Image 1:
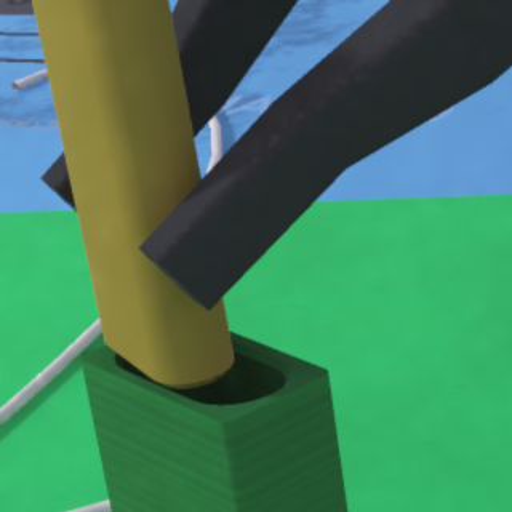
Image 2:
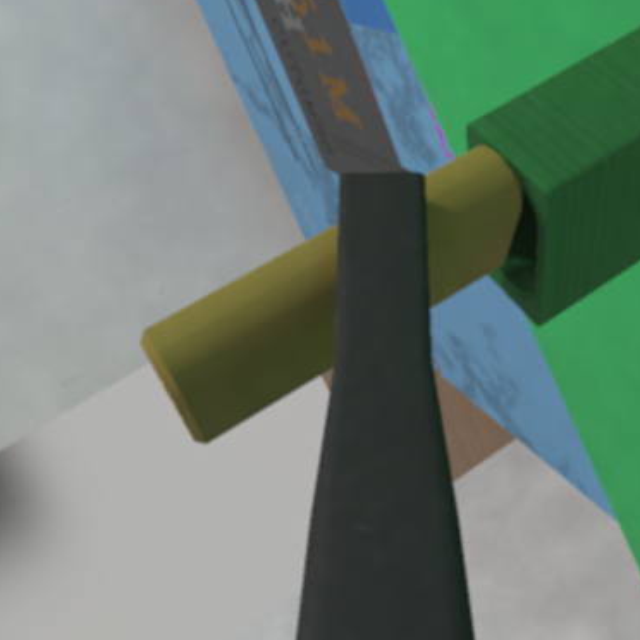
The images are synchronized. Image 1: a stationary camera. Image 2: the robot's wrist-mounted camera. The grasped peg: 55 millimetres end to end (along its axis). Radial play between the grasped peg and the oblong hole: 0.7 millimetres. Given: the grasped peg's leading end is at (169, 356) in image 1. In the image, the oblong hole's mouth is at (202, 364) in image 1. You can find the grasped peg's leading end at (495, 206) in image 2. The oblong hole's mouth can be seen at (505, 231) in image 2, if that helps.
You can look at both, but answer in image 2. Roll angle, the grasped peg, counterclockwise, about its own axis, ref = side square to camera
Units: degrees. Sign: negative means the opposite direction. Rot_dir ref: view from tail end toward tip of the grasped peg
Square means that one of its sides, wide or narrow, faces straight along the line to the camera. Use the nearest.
+22.5
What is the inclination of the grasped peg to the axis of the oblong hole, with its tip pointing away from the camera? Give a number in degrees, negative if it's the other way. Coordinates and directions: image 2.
+1.5
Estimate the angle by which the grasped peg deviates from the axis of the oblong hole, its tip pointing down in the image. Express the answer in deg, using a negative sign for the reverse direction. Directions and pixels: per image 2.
+1.0
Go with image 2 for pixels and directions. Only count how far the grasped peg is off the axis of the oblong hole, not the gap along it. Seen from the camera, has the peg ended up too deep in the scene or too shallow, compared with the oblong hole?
Too shallow
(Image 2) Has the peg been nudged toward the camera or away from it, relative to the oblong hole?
Toward it
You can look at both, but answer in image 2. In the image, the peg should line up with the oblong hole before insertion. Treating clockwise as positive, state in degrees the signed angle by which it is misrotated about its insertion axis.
+11.9°
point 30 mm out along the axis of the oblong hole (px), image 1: (166, 158)
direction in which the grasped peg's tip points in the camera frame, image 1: [0.10, 0.90, 0.43]
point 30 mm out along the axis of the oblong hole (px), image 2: (341, 332)
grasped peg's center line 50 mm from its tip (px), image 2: (200, 376)
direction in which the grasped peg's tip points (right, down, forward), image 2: [0.83, -0.47, 0.29]
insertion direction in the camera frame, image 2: [0.83, -0.49, 0.27]
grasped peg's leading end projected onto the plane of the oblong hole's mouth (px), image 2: (498, 204)
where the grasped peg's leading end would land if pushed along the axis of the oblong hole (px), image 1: (170, 360)
